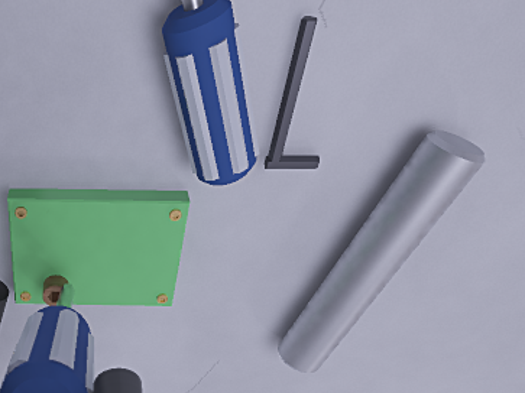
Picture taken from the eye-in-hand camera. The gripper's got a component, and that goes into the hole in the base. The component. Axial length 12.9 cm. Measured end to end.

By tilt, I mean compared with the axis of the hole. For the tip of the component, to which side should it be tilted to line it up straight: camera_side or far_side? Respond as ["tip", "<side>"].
["tip", "camera_side"]

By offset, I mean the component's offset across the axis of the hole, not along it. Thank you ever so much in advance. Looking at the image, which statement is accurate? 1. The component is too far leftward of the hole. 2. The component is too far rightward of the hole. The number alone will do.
2

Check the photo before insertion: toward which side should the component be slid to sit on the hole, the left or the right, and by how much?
The left, 5.4 mm

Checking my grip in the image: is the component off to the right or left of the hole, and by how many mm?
Right, 5.4 mm

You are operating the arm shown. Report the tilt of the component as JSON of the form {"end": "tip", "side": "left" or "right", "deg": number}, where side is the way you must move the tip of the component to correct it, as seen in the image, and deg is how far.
{"end": "tip", "side": "left", "deg": 3}

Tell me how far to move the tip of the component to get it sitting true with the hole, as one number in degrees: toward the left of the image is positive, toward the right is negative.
3°

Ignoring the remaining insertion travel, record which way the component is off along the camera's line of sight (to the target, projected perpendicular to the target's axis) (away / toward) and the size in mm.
Toward, 5.2 mm

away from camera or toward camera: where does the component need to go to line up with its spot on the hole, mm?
away from camera, 5.2 mm
